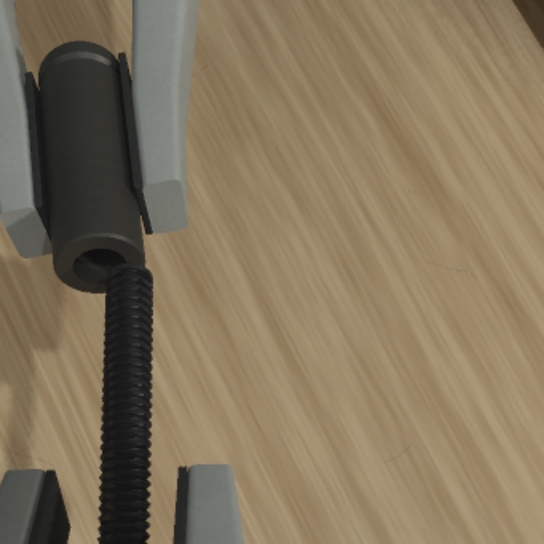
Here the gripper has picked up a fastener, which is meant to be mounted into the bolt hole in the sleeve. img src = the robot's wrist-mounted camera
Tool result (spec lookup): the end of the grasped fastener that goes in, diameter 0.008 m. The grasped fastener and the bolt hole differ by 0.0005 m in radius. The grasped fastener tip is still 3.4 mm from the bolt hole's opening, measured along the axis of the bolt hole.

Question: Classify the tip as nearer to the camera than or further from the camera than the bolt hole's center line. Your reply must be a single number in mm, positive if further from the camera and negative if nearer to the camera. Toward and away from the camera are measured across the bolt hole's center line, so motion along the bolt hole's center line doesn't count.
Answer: -1.5
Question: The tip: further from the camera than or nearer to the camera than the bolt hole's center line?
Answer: nearer
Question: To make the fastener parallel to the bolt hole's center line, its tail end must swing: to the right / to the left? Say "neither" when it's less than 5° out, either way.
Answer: right
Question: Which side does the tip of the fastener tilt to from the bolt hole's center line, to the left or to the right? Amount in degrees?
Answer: right, 7°
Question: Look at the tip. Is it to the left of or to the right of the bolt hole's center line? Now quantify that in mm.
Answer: right, 4.7 mm
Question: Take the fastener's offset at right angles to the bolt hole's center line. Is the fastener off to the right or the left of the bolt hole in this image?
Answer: The right
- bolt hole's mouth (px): (100, 266)
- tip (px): (129, 276)
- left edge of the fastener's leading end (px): (106, 275)
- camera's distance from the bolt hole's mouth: 12.9 cm
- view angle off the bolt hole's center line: 53°
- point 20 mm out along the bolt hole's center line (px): (110, 374)
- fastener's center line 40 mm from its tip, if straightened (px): (155, 507)
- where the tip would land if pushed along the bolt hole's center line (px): (127, 258)
